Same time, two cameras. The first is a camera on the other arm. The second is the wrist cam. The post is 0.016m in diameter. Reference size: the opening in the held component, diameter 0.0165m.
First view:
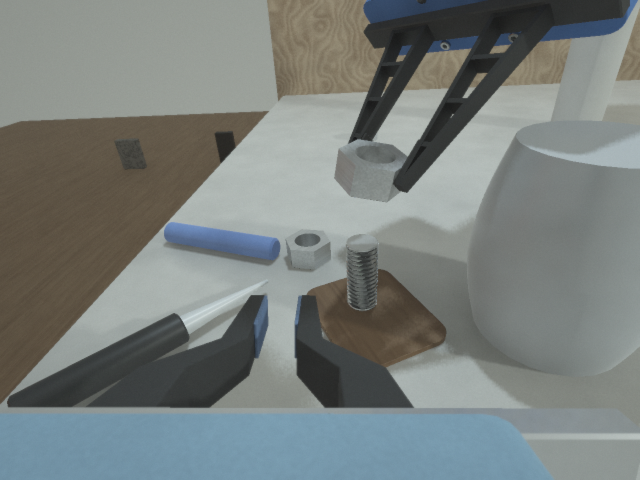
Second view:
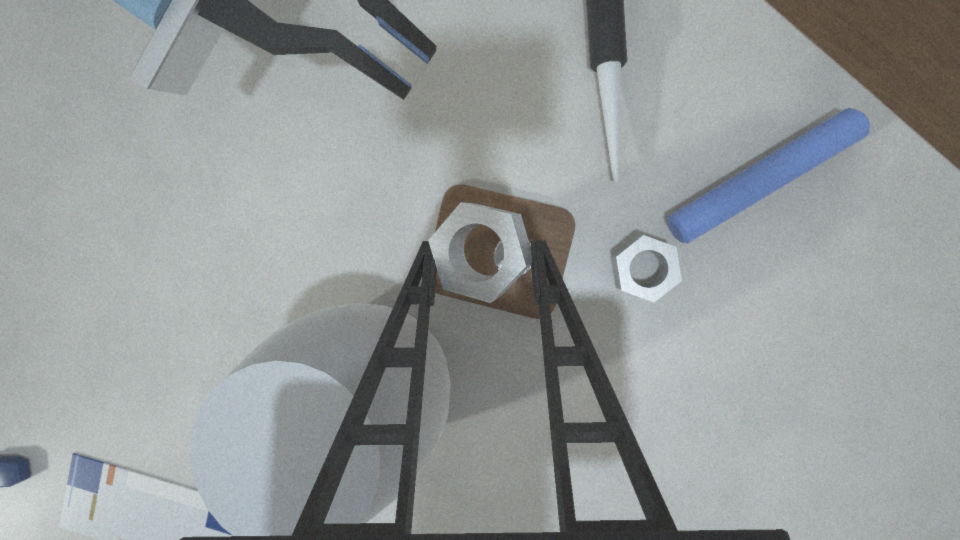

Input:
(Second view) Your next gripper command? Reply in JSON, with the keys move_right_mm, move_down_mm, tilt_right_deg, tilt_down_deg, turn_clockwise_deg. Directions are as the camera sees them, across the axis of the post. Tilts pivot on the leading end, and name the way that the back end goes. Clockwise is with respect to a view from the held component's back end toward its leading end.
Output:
{"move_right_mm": 6.8, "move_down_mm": 2.5, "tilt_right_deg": 11, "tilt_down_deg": -4, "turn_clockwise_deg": 0}
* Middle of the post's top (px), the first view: (362, 241)
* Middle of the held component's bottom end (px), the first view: (368, 184)
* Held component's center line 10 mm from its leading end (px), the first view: (373, 162)
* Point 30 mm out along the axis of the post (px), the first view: (362, 183)
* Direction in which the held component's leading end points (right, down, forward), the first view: [-0.11, 0.79, 0.60]
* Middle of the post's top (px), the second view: (514, 255)
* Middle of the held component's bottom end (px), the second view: (488, 249)
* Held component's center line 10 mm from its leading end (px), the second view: (479, 251)
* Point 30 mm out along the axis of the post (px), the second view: (511, 257)
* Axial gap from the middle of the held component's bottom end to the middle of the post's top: 32.4 mm
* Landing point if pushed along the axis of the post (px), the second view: (496, 249)
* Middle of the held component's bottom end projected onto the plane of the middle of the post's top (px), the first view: (368, 249)
